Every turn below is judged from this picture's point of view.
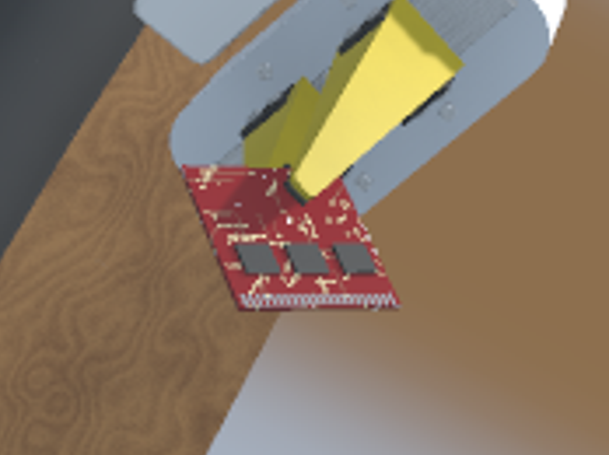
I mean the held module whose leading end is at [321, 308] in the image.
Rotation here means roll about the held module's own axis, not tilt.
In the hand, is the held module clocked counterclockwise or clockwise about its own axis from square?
counterclockwise

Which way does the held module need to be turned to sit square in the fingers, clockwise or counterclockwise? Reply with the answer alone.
clockwise
